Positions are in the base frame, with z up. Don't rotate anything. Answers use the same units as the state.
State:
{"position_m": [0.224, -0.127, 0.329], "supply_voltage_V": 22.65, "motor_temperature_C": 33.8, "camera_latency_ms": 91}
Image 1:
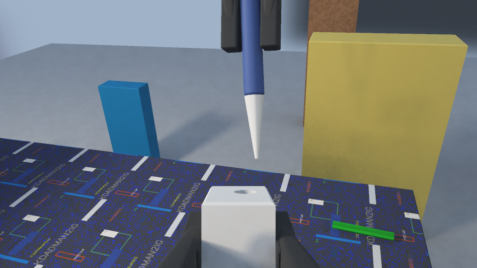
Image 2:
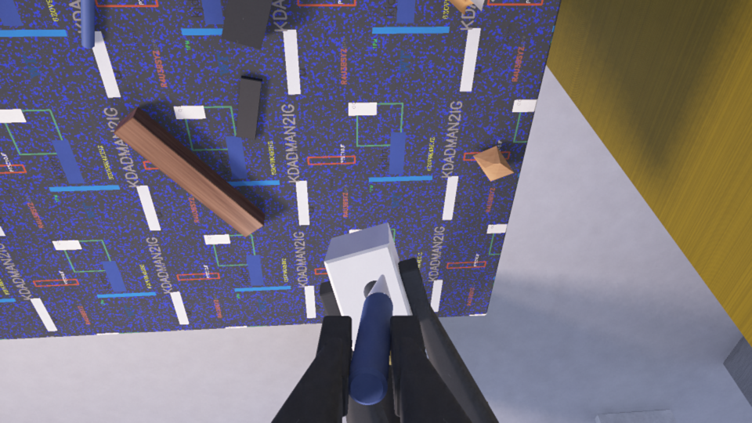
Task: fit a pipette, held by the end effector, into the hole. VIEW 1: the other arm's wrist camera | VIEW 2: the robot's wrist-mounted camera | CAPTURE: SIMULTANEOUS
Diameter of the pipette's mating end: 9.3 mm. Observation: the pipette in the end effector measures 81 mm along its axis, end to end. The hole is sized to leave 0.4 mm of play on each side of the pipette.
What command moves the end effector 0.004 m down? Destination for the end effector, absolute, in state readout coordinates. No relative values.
[0.224, -0.127, 0.325]
